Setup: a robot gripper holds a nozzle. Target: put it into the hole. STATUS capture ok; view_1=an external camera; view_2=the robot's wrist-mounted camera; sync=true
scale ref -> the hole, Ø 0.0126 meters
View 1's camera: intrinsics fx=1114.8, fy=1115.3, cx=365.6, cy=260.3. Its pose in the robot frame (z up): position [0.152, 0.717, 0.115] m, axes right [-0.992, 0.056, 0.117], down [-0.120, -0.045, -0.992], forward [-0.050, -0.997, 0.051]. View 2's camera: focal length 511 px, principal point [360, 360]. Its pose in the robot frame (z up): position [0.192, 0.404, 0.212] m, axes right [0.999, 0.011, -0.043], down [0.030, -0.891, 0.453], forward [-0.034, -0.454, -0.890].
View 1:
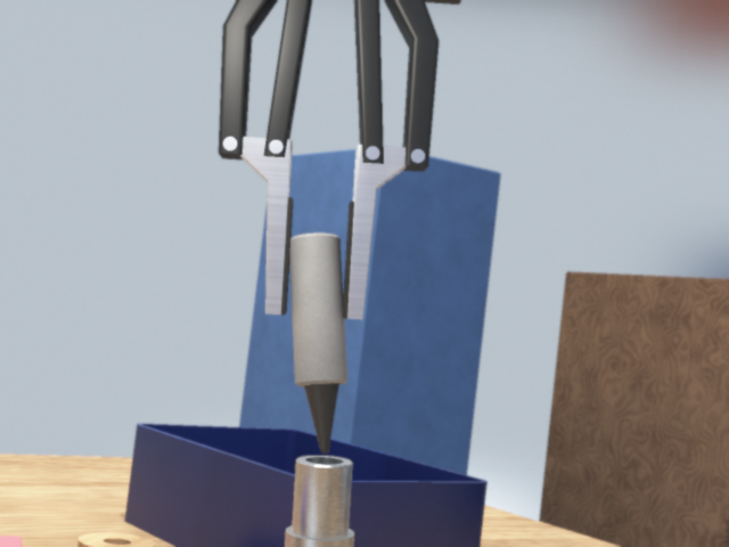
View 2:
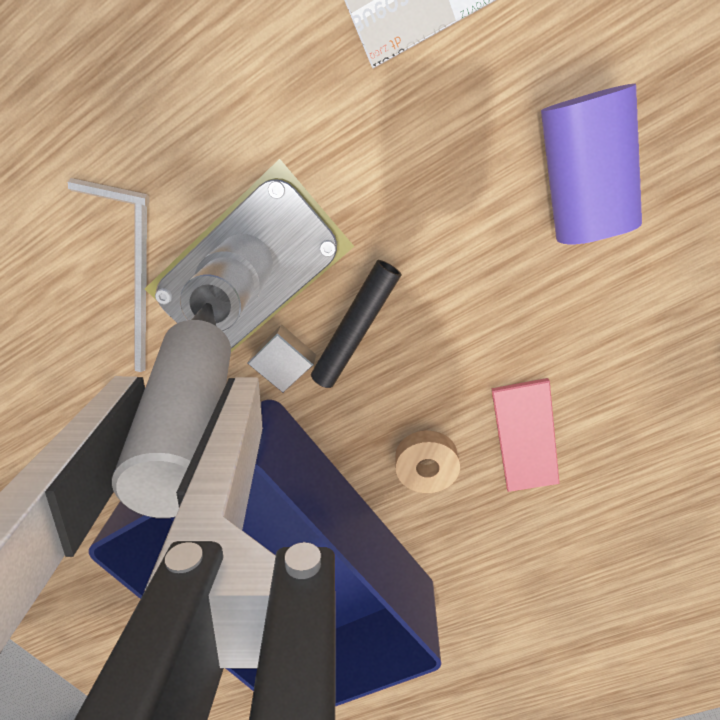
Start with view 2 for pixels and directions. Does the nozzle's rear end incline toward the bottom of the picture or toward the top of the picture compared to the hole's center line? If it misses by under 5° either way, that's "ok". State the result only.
down
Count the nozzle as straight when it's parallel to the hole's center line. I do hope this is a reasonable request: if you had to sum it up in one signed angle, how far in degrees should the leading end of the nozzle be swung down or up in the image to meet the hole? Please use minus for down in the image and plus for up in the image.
-10°
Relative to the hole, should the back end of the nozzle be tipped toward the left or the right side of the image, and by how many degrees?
Toward the left side, 6 degrees
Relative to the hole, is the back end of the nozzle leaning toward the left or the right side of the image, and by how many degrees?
Toward the right side, 6 degrees
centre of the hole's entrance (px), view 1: [324, 460]
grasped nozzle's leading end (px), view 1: [324, 453]
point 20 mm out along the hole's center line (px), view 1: [328, 400]
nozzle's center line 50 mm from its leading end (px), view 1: [317, 303]
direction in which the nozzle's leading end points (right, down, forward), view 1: [0.06, 0.98, -0.17]
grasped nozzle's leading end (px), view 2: [208, 306]
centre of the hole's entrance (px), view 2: [210, 304]
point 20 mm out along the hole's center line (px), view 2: [191, 327]
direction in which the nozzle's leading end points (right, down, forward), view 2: [-0.12, -0.56, 0.82]
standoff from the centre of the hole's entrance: 2.4 mm
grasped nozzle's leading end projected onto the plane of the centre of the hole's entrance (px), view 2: [210, 303]
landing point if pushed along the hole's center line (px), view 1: [324, 460]
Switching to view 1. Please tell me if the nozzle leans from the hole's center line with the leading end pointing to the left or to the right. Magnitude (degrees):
right, 6°
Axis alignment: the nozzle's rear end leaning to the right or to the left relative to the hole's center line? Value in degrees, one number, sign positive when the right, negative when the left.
-6
